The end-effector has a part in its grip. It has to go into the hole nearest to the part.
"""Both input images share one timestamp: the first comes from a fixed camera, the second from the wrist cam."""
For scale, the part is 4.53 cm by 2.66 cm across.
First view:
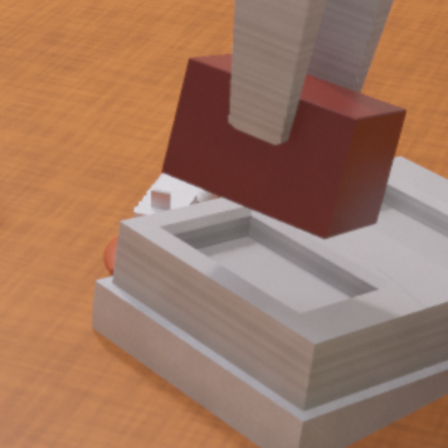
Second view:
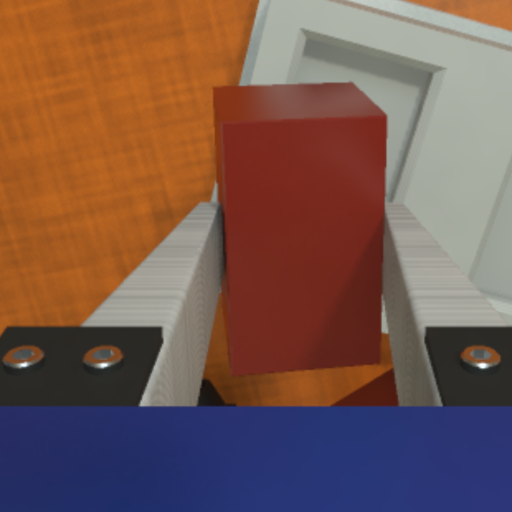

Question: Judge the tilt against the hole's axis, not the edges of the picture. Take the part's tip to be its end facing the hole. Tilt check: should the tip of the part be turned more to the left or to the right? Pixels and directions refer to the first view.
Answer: right
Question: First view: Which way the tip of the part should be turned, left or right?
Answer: It should be turned to the right.
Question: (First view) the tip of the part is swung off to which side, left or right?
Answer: left
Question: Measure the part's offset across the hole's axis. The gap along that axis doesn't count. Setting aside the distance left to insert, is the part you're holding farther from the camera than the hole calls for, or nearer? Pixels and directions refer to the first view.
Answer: Nearer
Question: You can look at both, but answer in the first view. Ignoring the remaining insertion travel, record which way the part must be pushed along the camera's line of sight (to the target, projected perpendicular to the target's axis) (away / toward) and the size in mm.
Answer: Away, 11.4 mm
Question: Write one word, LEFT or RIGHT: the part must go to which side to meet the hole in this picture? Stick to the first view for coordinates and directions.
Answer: RIGHT
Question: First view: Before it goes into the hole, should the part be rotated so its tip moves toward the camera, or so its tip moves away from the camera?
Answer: It should be rotated so its tip moves away from the camera.
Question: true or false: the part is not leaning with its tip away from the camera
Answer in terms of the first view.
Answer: true
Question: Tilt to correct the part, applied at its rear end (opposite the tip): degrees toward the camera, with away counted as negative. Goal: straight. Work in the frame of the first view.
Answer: 8°
